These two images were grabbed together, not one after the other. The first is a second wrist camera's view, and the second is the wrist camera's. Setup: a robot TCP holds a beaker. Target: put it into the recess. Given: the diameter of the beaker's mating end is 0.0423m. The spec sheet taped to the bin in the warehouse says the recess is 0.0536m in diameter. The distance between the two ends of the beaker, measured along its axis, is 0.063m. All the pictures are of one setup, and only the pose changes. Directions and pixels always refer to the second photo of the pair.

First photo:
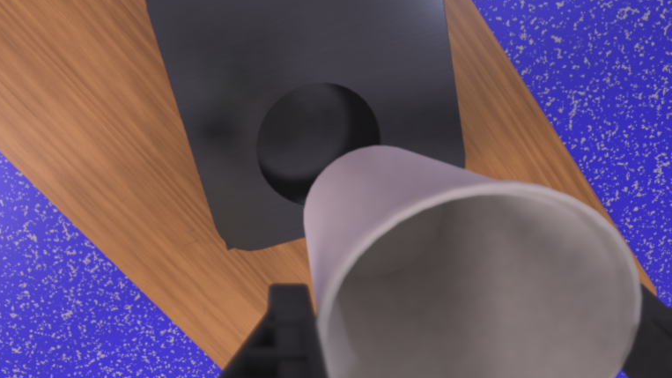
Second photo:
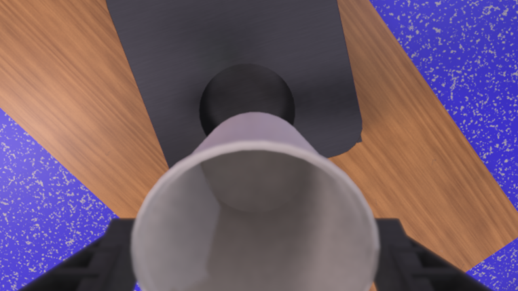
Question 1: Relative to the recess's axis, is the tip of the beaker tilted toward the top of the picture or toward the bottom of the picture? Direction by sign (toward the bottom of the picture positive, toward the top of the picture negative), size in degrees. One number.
-1
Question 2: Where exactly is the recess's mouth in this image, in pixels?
[247, 112]
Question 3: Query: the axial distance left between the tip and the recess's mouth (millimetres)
68.0

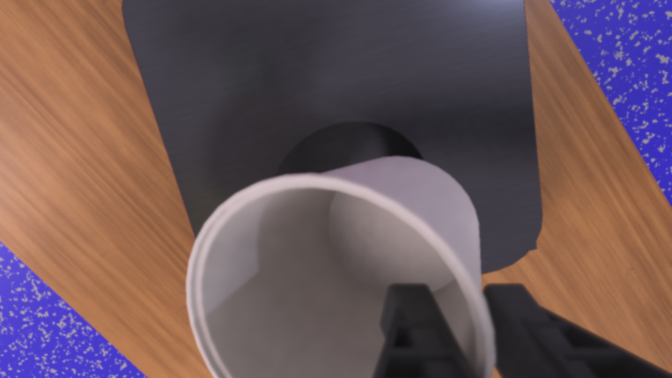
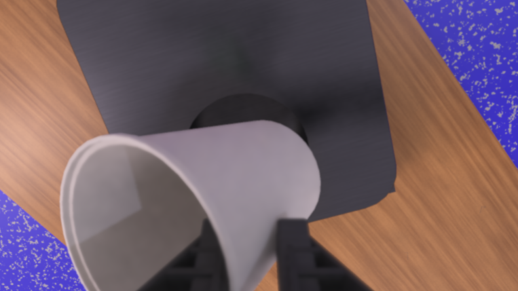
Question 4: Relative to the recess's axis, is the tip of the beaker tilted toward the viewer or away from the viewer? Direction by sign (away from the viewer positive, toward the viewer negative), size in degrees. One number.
2
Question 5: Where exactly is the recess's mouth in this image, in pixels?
[246, 155]
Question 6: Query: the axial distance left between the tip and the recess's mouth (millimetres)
21.7
